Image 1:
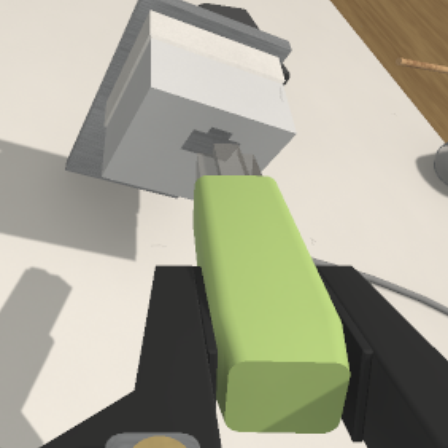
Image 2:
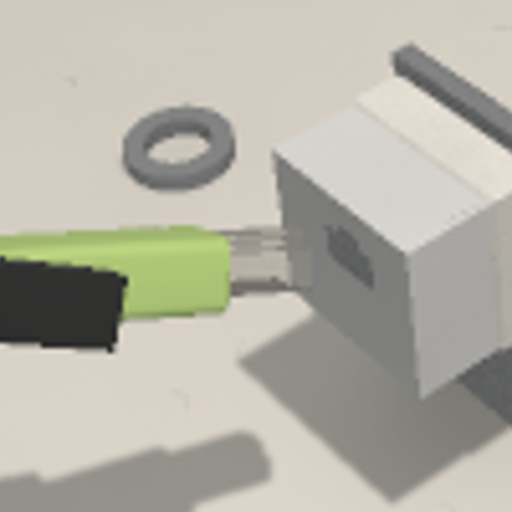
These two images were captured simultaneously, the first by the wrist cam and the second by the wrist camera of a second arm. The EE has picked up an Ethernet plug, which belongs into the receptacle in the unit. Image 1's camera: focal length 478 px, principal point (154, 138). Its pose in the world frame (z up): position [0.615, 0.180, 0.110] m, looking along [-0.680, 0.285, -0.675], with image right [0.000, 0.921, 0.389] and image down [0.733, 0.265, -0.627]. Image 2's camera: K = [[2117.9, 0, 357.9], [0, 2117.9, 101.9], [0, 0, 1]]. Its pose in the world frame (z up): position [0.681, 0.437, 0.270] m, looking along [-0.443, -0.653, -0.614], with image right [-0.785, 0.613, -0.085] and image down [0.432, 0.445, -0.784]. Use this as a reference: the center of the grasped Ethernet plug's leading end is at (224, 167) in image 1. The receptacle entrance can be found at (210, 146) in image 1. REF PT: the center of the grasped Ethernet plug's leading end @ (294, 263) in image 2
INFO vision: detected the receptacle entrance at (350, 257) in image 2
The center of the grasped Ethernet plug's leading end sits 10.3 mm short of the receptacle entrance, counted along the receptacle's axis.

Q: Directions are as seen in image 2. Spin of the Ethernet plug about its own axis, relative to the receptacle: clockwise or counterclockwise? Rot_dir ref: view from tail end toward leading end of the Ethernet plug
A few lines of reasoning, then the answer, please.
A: Across its leading end, its midline runs from (293, 290) to (296, 236)
Matched to the receptacle, that would run from (288, 286) to (301, 240)
So it's rolled about 23° counterclockwise
Final answer: Counterclockwise
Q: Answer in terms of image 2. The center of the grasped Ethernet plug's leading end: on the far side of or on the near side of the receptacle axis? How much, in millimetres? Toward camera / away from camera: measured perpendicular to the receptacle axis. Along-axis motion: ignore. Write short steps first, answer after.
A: Image 2: leading end at (294, 263), receptacle at (350, 257)
Image 1: leading end at (224, 167), receptacle at (210, 146)
Let g be the gap along the axis, d the offset away from image 2's camera, and s the offset downward in image 2
s ≈ -3.7 mm
In image 2 it looks 8.0 mm out along the axis: 0.91 g + 0.41 d = 8.0
In image 1 it looks 2.3 mm across the axis (right is positive): -0.97 d + 0.26 s = 2.3
Solving: g = 10.3 mm, d = -3.4 mm
Final answer: Near side, 3.4 mm
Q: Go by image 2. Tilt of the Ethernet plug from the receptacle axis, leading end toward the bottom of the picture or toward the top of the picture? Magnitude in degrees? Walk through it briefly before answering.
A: Leading end at (294, 263)
20 mm back along its center line: (181, 270)
If it were straight, that would be at (191, 323)
The difference has a component of 50.7 px toward the top of the picture
At about 6.5 px/mm, that's 50.7 / 6.5 = 7.8 mm
Its tail end leans asin(7.8 / 20) = 23° that way, so its leading end points toward the bottom of the picture
Final answer: Down, 23 degrees
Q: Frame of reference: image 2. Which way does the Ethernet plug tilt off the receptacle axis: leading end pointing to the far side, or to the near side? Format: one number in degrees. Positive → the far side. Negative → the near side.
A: 10
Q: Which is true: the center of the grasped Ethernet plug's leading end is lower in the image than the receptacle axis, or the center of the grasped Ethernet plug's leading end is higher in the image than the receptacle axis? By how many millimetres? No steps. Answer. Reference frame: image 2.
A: Higher, 3.7 mm
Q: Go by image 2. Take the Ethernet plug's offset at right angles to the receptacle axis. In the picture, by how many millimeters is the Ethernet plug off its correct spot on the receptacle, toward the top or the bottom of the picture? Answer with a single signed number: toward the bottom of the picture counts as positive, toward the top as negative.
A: -3.7 mm
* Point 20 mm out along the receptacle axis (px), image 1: (218, 220)
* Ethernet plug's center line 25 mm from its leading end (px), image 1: (242, 235)
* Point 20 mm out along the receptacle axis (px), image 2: (250, 316)
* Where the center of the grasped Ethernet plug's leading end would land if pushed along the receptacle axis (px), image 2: (345, 233)
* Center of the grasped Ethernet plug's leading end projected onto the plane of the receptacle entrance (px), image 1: (219, 132)
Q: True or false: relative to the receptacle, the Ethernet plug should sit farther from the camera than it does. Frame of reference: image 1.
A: True
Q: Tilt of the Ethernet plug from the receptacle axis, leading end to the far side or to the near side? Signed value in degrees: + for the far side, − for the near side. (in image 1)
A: 25
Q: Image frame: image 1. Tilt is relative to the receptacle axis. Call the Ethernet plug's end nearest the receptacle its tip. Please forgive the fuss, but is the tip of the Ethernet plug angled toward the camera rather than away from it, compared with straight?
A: No
